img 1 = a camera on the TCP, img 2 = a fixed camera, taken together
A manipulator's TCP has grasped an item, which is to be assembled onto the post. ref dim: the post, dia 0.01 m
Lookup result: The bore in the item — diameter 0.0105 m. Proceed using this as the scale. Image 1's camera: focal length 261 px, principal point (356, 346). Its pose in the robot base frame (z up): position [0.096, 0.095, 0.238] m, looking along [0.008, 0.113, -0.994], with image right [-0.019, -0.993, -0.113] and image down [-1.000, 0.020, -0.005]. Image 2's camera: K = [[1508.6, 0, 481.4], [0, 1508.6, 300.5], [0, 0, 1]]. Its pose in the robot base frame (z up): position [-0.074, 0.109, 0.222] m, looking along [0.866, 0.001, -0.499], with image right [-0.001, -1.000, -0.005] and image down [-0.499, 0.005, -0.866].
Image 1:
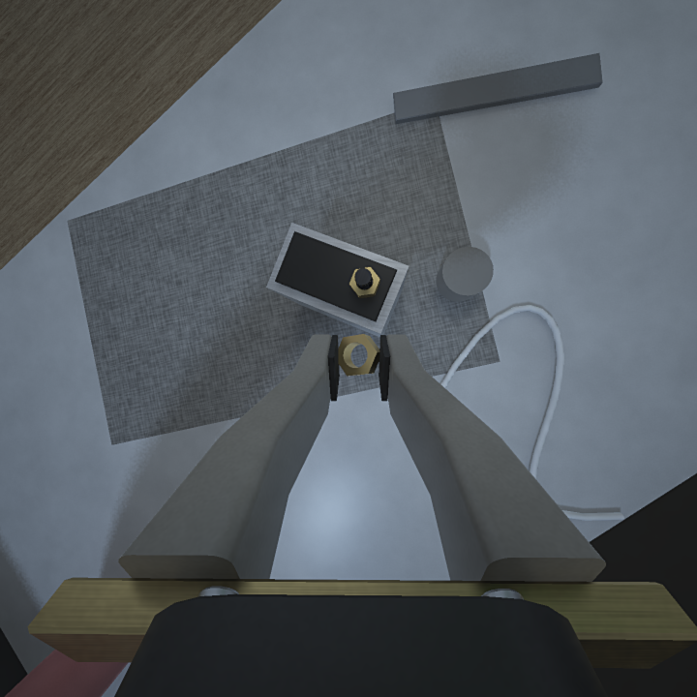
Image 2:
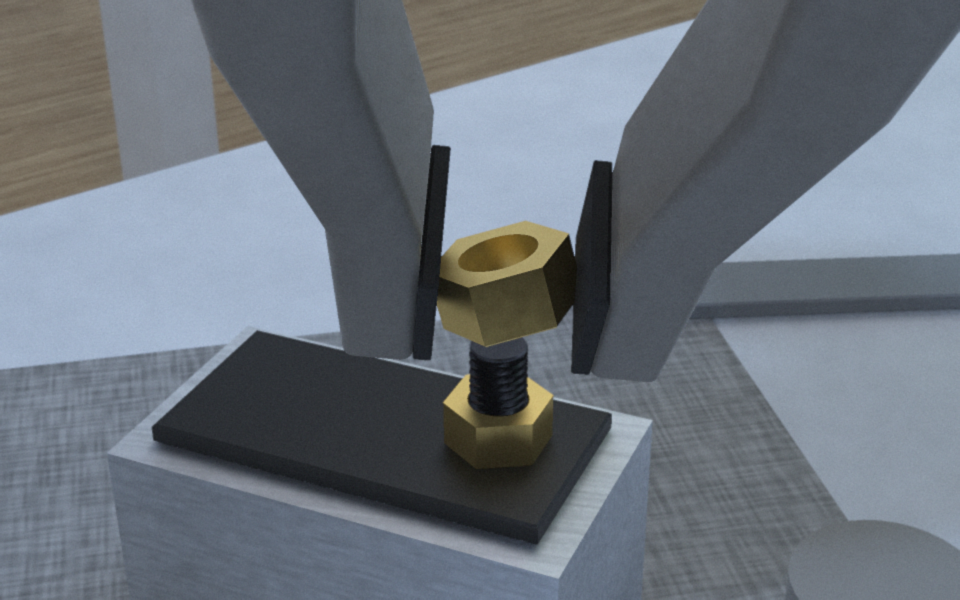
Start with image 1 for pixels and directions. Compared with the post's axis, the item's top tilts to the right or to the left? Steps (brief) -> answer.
Leading end at (362, 356)
10 mm back along its center line: (353, 354)
If it were straight, that would be at (359, 356)
The difference has a component of 6.0 px to the left
At about 2.5 px/mm, that's 6.0 / 2.5 = 2.4 mm
Its top leans asin(2.4 / 10) = 14° that way, so its leading end points to the right
=> Left

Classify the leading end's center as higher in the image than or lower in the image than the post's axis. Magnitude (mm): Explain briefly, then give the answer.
Leading end at (362, 356), post at (362, 276)
Gap along the axis ≈ 31.5 mm
Pushed straight on, it lands at (367, 354)
Its miss has a component of 77.9 px toward the bottom of the picture
Scale that way ≈ 1.8 px/mm
Offset = 77.9 / 1.8 = 43.3 mm
=> Lower, 43.3 mm

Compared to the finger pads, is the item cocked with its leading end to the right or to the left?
Right

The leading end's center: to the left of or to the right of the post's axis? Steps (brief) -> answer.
Leading end at (362, 356), post at (362, 276)
Gap along the axis ≈ 31.5 mm
Pushed straight on, it lands at (367, 354)
Its miss has a component of 4.2 px to the right
Scale that way ≈ 1.79 px/mm
Offset = 4.2 / 1.79 = 2.3 mm
=> Right

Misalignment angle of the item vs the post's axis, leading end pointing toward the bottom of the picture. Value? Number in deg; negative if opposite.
4

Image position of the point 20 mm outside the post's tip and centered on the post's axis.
(359, 265)

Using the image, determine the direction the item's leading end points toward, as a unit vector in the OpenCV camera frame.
[0.35, 0.08, 0.93]

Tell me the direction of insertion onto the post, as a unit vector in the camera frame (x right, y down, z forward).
[0.11, 0.01, 0.99]

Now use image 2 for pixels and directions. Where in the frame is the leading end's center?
(513, 311)

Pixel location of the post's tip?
(498, 344)

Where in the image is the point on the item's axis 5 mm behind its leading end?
(504, 277)

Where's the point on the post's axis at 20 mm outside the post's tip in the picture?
(498, 235)

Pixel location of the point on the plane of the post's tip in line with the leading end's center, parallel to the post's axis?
(512, 508)
